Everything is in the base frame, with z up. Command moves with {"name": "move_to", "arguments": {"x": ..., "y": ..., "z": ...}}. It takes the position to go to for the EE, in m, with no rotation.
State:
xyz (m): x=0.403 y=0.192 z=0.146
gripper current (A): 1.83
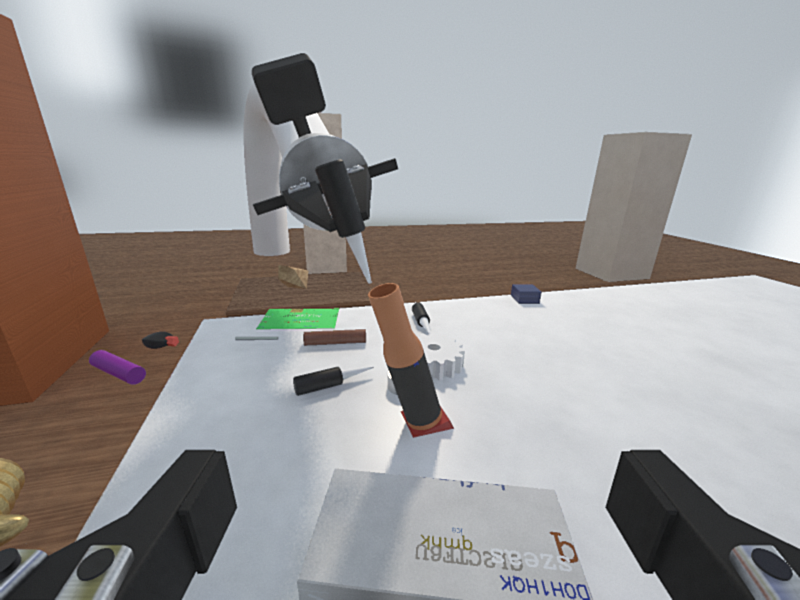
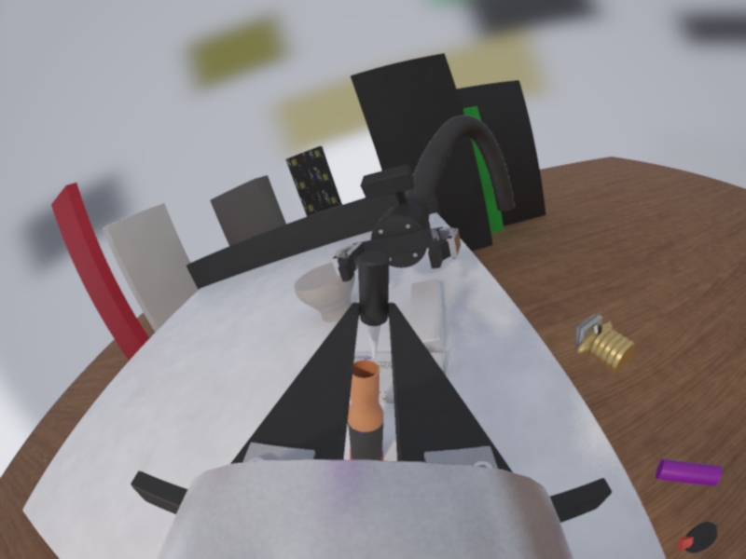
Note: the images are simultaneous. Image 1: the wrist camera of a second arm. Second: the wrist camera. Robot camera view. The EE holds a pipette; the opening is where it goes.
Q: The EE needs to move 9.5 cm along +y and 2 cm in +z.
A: {"name": "move_to", "arguments": {"x": 0.403, "y": 0.287, "z": 0.166}}
